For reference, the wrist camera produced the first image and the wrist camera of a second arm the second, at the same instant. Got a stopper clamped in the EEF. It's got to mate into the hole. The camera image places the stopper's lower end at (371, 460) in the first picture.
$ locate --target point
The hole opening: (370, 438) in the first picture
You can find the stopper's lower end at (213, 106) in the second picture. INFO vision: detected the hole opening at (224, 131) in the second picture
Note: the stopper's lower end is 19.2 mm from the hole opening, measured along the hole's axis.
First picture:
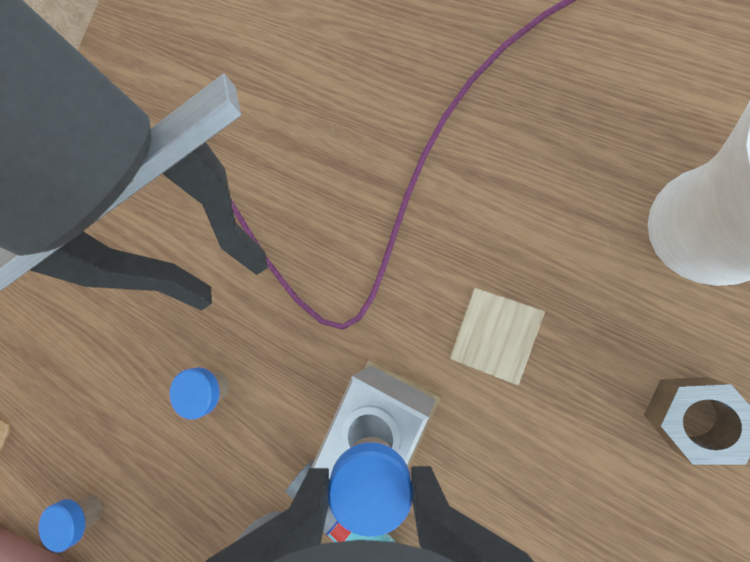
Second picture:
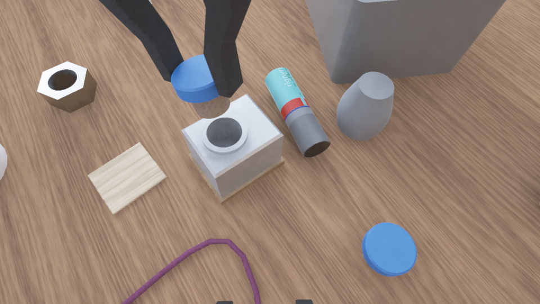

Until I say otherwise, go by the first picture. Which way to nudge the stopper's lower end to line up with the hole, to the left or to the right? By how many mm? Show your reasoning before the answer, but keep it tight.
Leading end at (371, 460), hole at (370, 438)
Gap along the axis ≈ 19.2 mm
Pushed straight in, it lands at (382, 443)
Its miss has a component of 12.5 px to the right
Scale that way ≈ 2.22 px/mm
Offset = 12.5 / 2.22 = 5.6 mm
So: Left, 5.6 mm
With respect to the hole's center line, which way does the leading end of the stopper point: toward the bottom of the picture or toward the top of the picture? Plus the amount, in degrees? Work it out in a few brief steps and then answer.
Leading end at (371, 460)
20 mm back along its center line: (370, 490)
If it were straight, that would be at (355, 484)
The difference has a component of 4.4 px toward the bottom of the picture
At about 3.09 px/mm, that's 4.4 / 3.09 = 1.4 mm
Its rear end leans asin(1.4 / 20) = 4° that way, so its leading end points toward the top of the picture
So: Up, 4°
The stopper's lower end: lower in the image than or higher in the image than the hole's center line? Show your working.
Leading end at (371, 460), hole at (370, 438)
Gap along the axis ≈ 19.2 mm
Pushed straight in, it lands at (382, 443)
Its miss has a component of 3.8 px toward the bottom of the picture
Scale that way ≈ 2.34 px/mm
Offset = 3.8 / 2.34 = 1.6 mm
So: Lower
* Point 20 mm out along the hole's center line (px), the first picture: (356, 455)
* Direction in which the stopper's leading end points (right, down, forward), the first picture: [0.00, -0.01, 1.00]
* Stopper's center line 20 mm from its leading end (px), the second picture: (200, 76)
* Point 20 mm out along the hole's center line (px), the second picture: (220, 111)
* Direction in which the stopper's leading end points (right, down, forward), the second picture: [0.16, 0.62, 0.76]
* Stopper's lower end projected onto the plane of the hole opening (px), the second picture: (217, 125)
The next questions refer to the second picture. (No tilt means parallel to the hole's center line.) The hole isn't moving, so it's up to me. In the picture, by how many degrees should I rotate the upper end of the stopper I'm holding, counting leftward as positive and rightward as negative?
-7°
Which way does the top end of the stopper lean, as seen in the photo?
Left
